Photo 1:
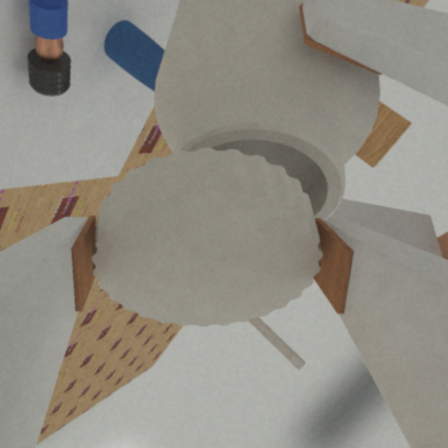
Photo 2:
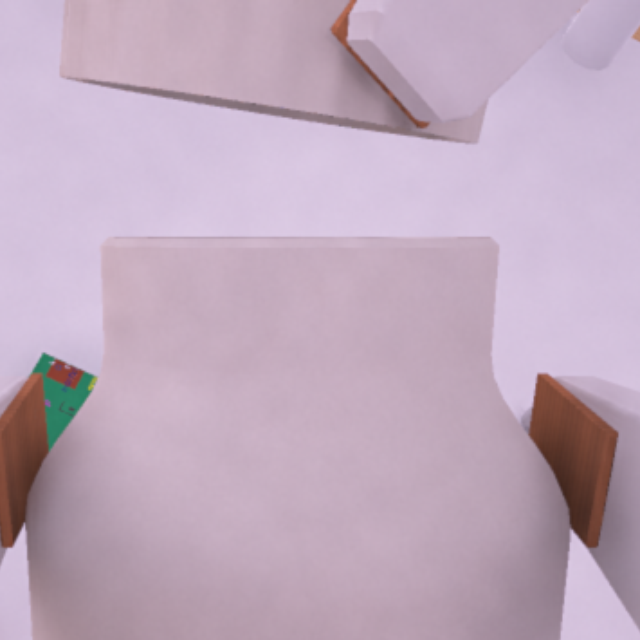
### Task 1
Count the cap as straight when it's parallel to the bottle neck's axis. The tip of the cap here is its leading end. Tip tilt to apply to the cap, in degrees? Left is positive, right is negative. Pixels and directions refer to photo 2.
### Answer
-9°
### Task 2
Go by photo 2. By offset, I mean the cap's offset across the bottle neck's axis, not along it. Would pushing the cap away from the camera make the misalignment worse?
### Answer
Yes
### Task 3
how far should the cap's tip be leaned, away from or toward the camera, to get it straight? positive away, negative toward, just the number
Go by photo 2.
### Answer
-6°
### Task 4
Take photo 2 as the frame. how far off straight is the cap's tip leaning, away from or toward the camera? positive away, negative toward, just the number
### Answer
+6°
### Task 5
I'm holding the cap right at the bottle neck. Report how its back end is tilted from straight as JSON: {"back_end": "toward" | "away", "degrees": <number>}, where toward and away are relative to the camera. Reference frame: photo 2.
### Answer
{"back_end": "toward", "degrees": 6}
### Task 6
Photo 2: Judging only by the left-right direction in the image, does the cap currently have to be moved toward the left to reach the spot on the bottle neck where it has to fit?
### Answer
No
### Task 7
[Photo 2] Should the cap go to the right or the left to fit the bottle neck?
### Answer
It should go to the right.
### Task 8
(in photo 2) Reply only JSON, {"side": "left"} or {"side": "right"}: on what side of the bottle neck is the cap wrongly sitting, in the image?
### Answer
{"side": "left"}
